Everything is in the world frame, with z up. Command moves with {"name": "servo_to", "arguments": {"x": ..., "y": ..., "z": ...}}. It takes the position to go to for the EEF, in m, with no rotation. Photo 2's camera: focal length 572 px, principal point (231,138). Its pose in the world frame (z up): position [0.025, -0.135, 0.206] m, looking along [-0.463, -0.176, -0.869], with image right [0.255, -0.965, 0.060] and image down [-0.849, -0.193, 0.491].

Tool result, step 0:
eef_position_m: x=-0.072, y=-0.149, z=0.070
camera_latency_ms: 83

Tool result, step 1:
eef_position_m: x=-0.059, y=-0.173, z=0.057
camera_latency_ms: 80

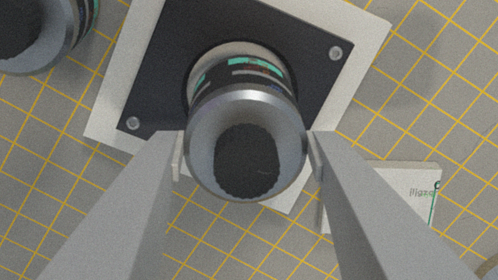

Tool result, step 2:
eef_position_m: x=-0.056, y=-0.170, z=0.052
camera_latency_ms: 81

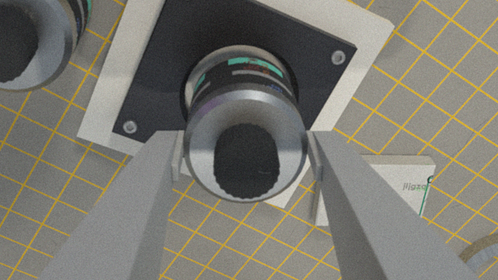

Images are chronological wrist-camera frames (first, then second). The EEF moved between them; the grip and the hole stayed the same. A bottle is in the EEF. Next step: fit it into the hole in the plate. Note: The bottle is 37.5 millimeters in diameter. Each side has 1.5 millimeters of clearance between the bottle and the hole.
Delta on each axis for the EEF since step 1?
x=0.003, y=0.003, z=-0.005
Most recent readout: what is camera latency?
81 ms
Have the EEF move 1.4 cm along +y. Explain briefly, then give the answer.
Now at x=-0.056, y=-0.170, z=0.052
Move by x=0.000, y=0.014, z=0.000
x: -0.056 + 0.000 = -0.056
y: -0.170 + 0.014 = -0.156
z: 0.052 + 0.000 = 0.052
So: {"name": "servo_to", "arguments": {"x": -0.056, "y": -0.156, "z": 0.052}}
